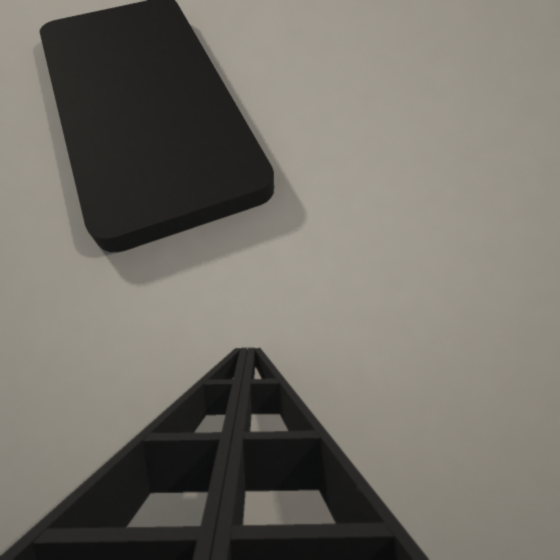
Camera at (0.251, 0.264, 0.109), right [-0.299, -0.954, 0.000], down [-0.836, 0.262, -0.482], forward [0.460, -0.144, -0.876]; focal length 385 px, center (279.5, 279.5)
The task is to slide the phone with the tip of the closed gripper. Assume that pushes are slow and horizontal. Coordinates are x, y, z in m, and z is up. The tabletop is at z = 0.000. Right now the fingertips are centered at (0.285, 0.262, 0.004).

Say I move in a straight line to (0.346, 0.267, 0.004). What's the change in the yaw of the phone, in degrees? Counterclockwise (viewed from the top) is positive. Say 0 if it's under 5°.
0

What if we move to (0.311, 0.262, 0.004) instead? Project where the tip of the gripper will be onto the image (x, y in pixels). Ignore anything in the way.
(226, 279)

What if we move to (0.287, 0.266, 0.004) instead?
(232, 356)
